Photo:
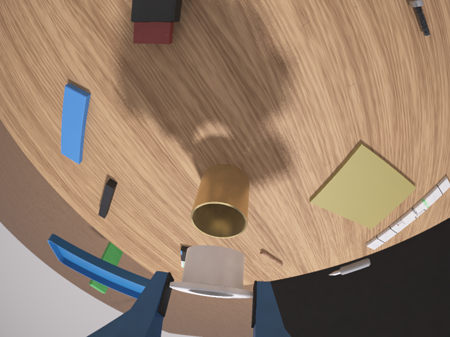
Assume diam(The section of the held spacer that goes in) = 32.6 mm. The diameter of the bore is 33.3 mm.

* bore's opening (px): (218, 222)
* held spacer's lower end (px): (215, 254)
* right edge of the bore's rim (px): (245, 226)
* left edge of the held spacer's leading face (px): (187, 250)
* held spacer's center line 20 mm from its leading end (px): (211, 289)
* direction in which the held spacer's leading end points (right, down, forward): [0.10, -0.77, 0.63]
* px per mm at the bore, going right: 1.6
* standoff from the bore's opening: 22.6 mm
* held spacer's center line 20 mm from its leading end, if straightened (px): (210, 286)
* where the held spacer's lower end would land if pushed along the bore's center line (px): (220, 223)

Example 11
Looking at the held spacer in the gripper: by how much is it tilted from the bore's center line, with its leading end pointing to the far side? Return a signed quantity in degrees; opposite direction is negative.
-14

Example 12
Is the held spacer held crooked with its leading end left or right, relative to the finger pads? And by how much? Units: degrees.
0 degrees
